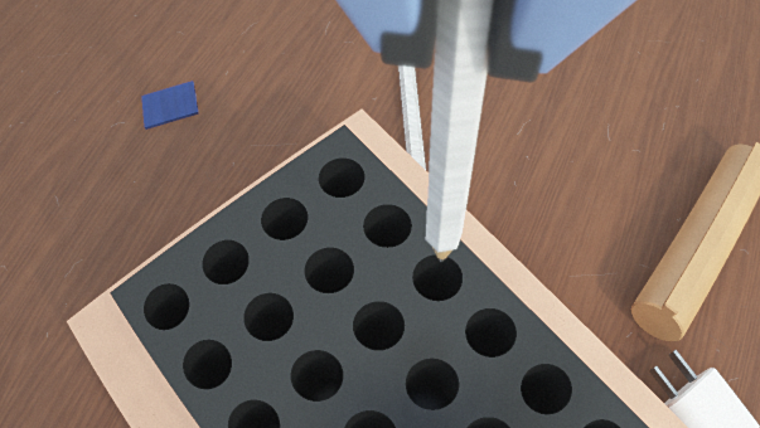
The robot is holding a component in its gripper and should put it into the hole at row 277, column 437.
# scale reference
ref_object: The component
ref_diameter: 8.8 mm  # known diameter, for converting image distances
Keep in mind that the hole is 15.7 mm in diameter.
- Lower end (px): [441, 260]
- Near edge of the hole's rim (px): [434, 300]
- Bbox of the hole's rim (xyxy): [412, 254, 462, 301]
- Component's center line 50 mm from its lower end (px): [453, 145]
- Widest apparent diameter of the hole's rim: 51 px
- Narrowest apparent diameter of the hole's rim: 46 px
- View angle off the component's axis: 25 deg
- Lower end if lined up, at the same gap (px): [445, 224]
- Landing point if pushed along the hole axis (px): [434, 308]

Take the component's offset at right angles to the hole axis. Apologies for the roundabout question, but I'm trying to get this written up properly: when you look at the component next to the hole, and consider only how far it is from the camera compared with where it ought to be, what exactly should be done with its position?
Move it farther from the camera

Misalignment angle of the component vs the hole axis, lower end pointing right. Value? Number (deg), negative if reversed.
1
